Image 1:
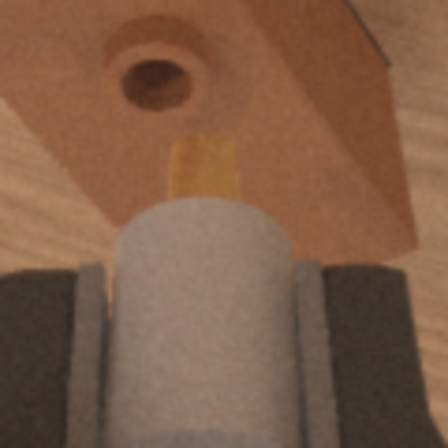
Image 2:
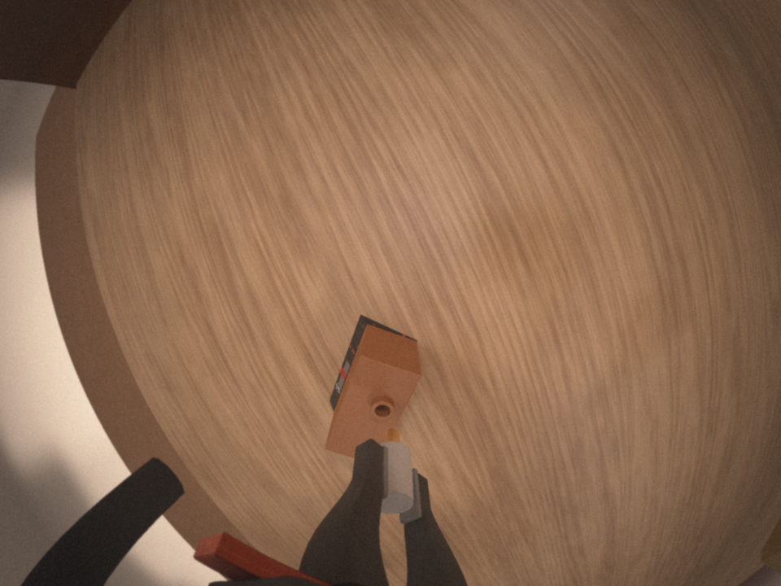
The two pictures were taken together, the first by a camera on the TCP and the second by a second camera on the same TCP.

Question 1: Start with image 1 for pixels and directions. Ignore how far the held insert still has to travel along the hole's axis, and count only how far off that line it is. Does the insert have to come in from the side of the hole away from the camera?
No

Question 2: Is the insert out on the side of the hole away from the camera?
No

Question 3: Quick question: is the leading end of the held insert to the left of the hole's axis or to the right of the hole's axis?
Right
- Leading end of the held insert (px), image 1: [203, 155]
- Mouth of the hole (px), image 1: [156, 86]
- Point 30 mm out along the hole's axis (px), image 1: [150, 291]
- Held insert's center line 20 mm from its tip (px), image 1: [202, 305]
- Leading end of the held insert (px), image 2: [392, 433]
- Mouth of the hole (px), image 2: [382, 411]
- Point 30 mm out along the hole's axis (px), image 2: [380, 455]
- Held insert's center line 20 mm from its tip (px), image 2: [392, 465]
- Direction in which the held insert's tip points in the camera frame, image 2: [0.02, -0.30, 0.95]
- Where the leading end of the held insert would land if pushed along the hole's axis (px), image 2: [392, 414]
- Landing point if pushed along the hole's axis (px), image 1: [202, 70]

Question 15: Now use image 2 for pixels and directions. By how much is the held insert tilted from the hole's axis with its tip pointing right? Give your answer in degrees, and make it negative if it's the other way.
0.8
